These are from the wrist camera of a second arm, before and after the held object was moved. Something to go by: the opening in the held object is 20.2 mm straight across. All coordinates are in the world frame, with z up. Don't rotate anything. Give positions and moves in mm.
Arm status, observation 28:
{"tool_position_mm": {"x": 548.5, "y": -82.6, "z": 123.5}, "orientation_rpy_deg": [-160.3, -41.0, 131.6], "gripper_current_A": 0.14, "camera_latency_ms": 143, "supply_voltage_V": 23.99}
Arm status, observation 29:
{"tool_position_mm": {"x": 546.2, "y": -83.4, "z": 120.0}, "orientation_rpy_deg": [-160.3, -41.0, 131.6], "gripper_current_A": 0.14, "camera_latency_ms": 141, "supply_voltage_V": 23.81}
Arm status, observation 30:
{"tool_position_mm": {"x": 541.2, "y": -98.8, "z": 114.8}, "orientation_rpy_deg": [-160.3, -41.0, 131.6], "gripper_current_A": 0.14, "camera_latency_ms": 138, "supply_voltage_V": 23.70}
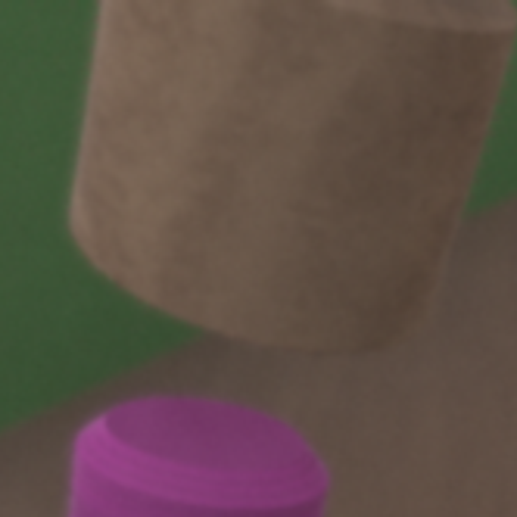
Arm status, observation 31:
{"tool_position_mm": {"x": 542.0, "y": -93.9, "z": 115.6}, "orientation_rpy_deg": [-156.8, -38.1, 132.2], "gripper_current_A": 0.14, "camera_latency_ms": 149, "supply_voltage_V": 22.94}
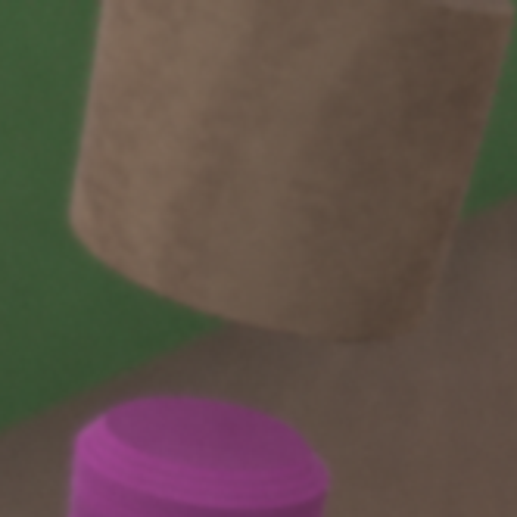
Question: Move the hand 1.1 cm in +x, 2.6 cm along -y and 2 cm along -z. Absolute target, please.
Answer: {"x": 553.0, "y": -119.9, "z": 95.6}
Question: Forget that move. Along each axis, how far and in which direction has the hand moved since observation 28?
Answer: {"x": -6.5, "y": -11.3, "z": -7.9}
